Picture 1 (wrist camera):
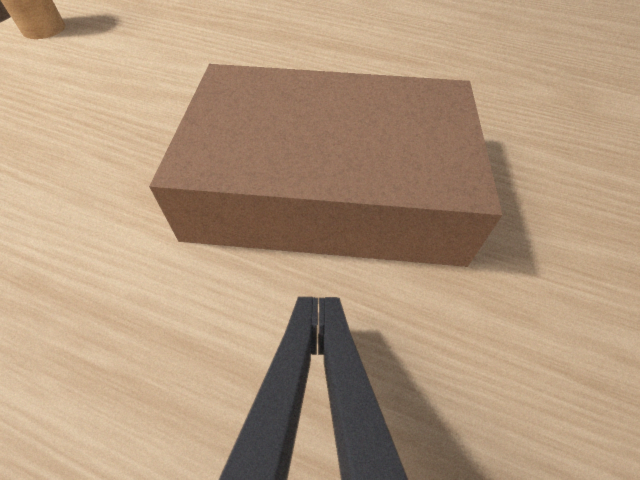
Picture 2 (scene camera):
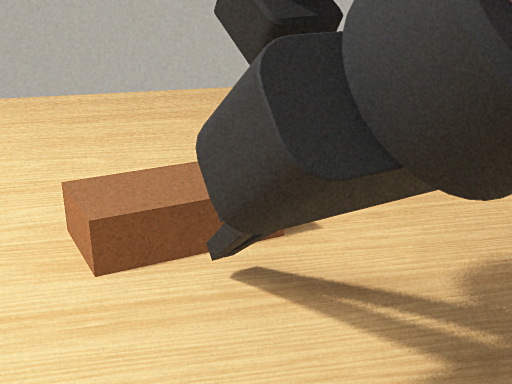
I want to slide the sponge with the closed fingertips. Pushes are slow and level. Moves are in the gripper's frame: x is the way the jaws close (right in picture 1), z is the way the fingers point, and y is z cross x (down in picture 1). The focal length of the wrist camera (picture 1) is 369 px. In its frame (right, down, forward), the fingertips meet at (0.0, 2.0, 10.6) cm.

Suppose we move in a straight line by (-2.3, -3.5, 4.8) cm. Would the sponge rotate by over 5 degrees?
Yes

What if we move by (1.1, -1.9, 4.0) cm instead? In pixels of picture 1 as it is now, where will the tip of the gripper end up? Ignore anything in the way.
(349, 212)
